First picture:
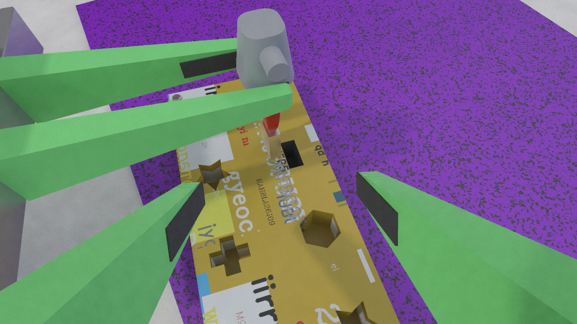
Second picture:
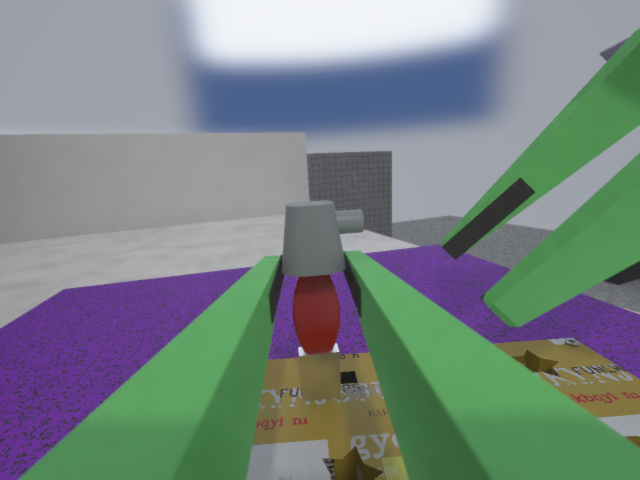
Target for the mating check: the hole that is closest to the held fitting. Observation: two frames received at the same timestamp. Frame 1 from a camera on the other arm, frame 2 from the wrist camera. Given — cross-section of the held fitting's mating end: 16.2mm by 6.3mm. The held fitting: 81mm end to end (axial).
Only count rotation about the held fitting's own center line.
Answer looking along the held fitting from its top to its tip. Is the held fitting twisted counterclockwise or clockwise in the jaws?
counterclockwise
